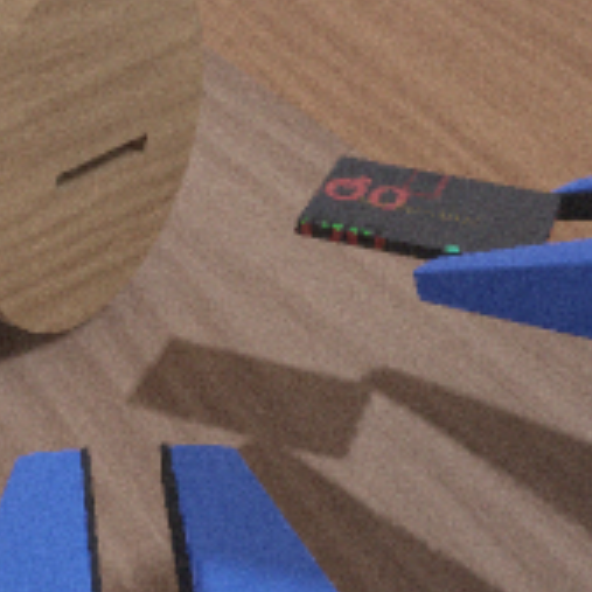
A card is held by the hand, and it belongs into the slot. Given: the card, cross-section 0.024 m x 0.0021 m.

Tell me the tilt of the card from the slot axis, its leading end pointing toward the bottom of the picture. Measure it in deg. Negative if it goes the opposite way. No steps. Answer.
5

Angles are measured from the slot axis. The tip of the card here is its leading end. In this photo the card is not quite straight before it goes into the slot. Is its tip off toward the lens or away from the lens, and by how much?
Toward the lens, 11°

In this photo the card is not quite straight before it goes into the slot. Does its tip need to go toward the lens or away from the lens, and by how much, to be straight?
Away from the lens, 11°

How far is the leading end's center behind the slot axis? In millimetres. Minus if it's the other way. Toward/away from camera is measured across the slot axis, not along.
0.1
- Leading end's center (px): (318, 193)
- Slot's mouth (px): (102, 164)
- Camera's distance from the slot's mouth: 25.1 cm
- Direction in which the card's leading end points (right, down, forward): [-0.90, -0.20, 0.39]
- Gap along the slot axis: 35.5 mm
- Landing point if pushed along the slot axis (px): (112, 134)
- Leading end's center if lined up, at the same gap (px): (307, 225)
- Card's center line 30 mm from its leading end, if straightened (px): (521, 251)
